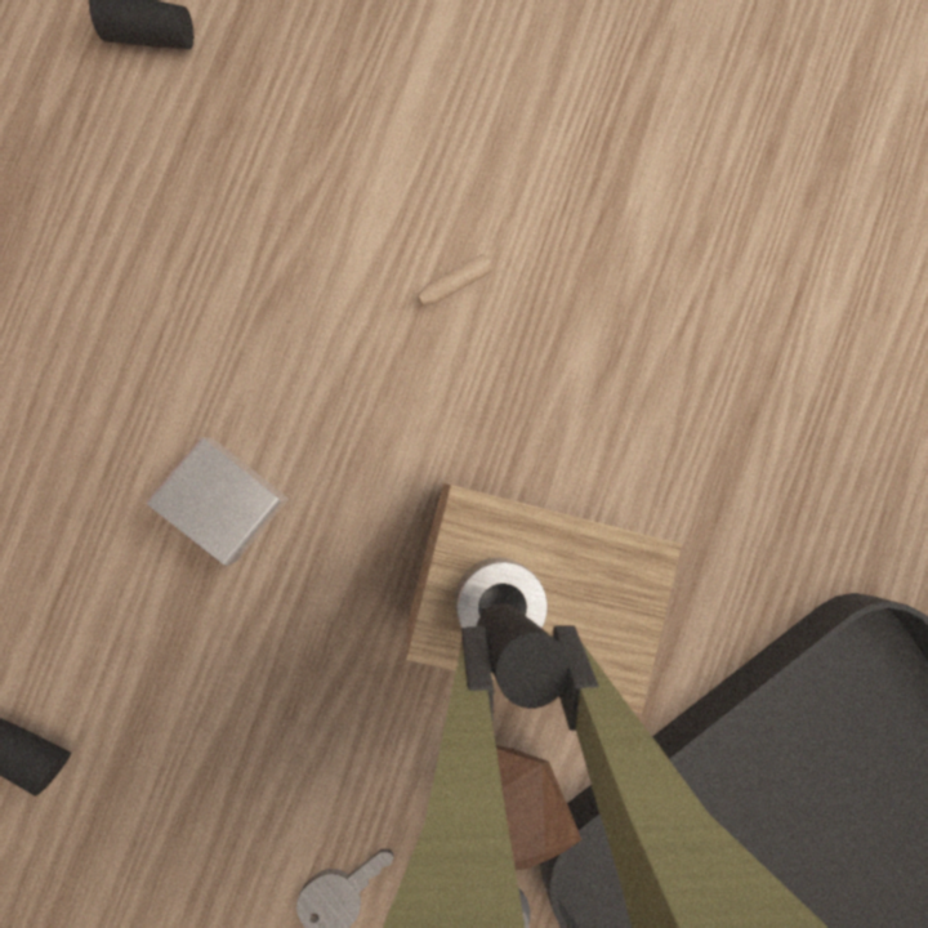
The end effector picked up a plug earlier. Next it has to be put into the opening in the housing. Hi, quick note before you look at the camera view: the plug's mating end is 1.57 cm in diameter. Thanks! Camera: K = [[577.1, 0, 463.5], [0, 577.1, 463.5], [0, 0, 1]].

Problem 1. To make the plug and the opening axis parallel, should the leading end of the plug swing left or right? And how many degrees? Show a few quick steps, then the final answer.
Leading end at [500, 628]
30 mm back along its center line: [530, 666]
If it were straight, that would be at [521, 664]
The difference has a component of 9.0 px right
At about 4.45 px/mm, that's 9.0 / 4.45 = 2.0 mm
Its rear end leans asin(2.0 / 30) = 4° that way, so its leading end points left
Final answer: 4° right
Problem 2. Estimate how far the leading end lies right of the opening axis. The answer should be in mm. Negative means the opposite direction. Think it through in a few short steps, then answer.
Leading end at [500, 628], opening at [502, 607]
Gap along the axis ≈ 23.6 mm
Pushed straight in, it lands at [489, 608]
Its miss has a component of 13.6 px left
Scale that way ≈ 3.15 px/mm
Offset = 13.6 / 3.15 = 4.3 mm
Final answer: -4.3
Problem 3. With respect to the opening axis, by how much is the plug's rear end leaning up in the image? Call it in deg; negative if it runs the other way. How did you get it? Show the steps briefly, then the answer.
Leading end at [500, 628]
30 mm back along its center line: [530, 666]
If it were straight, that would be at [521, 664]
The difference has a component of 2.4 px down in the image
At about 4.54 px/mm, that's 2.4 / 4.54 = 0.5 mm
Its rear end leans asin(0.5 / 30) = 1° that way, so its leading end points up in the image
Final answer: -1
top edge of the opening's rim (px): [502, 582]
